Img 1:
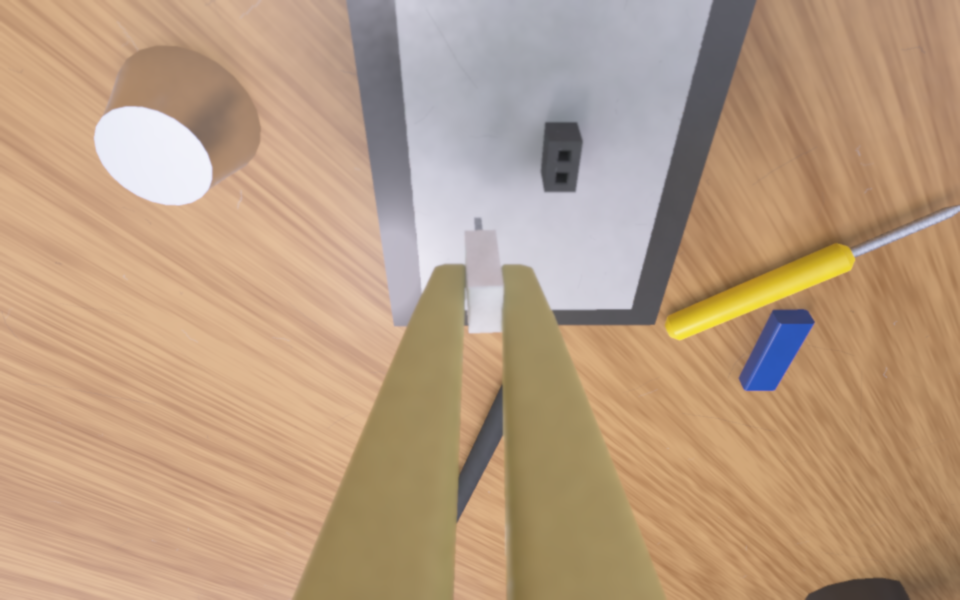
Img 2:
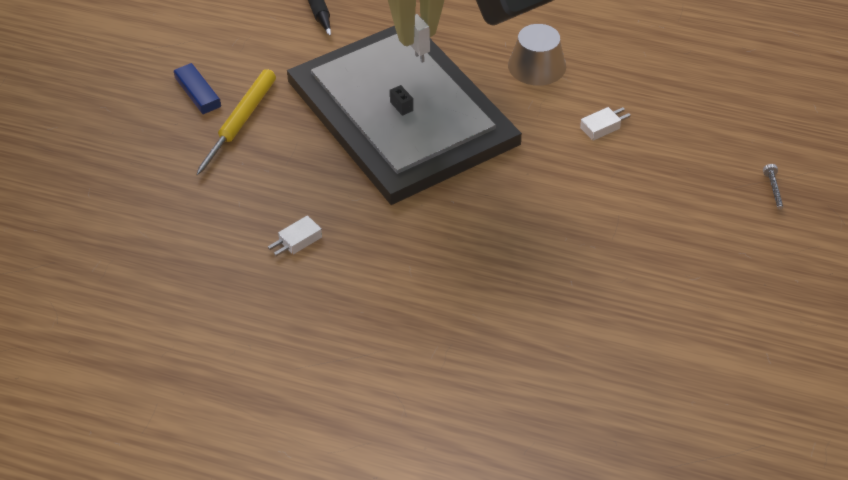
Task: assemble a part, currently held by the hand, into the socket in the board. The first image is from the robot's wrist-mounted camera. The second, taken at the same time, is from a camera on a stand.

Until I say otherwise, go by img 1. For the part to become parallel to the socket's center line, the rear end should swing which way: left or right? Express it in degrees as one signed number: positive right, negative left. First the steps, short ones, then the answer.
Tip at (477, 230)
20 mm back along its center line: (483, 292)
If it were straight, that would be at (478, 294)
The difference has a component of 5.6 px right
At about 5.39 px/mm, that's 5.6 / 5.39 = 1.0 mm
Its rear end leans asin(1.0 / 20) = 3° that way, so its tip points left
So: -3
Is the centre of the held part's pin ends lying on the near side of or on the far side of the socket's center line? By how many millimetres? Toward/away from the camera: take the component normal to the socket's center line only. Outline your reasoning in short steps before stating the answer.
Img 1: tip at (477, 230), socket at (562, 167)
Img 2: tip at (419, 58), socket at (401, 94)
Let g be the gap along the axis, d the offset away from img 1's camera, and s the offset to the right in img 1
s ≈ -19.1 mm
In img 1 it looks 7.9 mm out along the axis: 0.52 g + 0.85 d + 0.13 s = 7.9
In img 2 it looks 17.7 mm out along the axis: 0.73 g + 0.53 d - 0.43 s = 17.7
Solving: g = 7.4 mm, d = 7.7 mm
So: far side, 7.7 mm
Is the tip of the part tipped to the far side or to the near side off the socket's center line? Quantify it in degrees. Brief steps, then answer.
If it were straight, the part would be seen about 36° from end-on
It's seen about 35° from end-on
Its rear end leans 36 - 35 = 1° to the near side, so its tip points to the far side
So: far side, 1°
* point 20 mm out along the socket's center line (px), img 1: (576, 224)
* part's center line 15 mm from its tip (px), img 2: (418, 37)
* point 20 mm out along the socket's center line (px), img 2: (400, 64)
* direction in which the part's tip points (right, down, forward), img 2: [0.03, 0.61, 0.79]
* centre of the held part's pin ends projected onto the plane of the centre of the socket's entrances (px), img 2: (419, 69)
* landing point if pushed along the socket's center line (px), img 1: (477, 211)
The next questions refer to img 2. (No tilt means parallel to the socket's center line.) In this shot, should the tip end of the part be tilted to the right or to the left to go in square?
It should be tilted to the left.
